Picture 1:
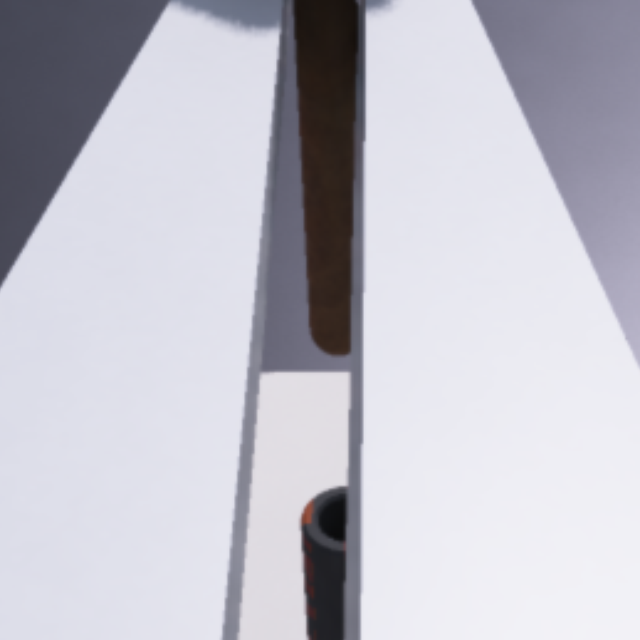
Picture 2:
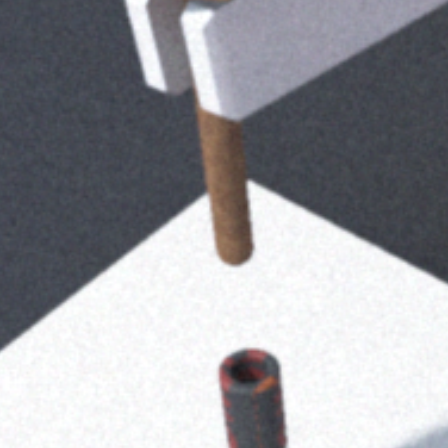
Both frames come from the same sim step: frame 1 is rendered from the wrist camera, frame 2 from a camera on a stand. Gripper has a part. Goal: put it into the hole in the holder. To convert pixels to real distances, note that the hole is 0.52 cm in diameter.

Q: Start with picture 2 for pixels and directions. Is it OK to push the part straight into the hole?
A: Yes. It's lined up and straight, so push it straight in.

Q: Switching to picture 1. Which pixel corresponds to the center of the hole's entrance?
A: (347, 517)

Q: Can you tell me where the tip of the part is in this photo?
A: (339, 348)

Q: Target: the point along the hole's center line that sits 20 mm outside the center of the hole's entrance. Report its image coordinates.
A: (340, 347)

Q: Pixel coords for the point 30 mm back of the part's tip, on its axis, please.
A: (327, 48)

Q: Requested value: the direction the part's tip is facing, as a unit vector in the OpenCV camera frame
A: [0.04, 0.87, 0.49]

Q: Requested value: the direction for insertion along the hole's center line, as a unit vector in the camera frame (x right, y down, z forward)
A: [0.04, 0.87, 0.49]

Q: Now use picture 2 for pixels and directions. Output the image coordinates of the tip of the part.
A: (236, 261)

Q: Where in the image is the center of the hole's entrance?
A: (249, 368)

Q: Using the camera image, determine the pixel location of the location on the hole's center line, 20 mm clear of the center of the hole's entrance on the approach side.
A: (236, 259)

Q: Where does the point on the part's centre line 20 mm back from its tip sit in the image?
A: (222, 138)

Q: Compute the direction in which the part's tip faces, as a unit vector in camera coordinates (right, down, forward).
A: [-0.06, 0.69, 0.72]

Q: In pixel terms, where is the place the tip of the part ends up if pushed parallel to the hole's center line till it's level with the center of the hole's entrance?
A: (249, 368)

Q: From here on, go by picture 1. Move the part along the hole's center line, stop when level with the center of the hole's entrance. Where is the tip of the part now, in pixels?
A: (346, 517)
